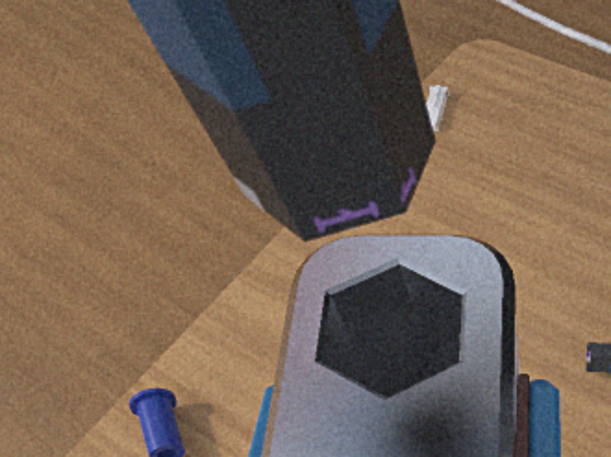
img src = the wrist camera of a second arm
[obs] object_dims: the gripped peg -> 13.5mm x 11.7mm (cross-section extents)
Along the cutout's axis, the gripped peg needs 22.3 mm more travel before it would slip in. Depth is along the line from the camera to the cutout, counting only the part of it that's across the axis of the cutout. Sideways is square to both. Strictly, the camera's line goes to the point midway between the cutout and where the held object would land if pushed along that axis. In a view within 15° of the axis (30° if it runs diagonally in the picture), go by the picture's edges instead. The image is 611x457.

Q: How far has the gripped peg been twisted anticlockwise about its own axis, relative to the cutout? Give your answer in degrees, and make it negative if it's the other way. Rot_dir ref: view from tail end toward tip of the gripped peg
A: -13
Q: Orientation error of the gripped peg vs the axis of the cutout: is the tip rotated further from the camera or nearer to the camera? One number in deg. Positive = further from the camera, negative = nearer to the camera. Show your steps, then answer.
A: Tip at (341, 167)
10 mm back along its center line: (280, 24)
If it were straight, that would be at (294, 31)
The difference has a component of 11.4 px further from the camera
At about 12.16 px/mm, that's 11.4 / 12.16 = 0.9 mm
Its tail end leans asin(0.9 / 10) = 5° that way, so its tip points nearer to the camera
=> -5
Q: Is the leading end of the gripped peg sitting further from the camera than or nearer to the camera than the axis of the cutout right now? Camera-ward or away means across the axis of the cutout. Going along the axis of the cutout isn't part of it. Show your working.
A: Tip at (341, 167), cutout at (392, 325)
Gap along the axis ≈ 22.3 mm
Pushed straight in, it lands at (400, 338)
Its miss has a component of 15.3 px nearer to the camera
Scale that way ≈ 8.62 px/mm
Offset = 15.3 / 8.62 = 1.8 mm
=> Nearer
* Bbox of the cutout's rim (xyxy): [320, 265, 461, 390]
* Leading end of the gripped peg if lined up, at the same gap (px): (330, 150)
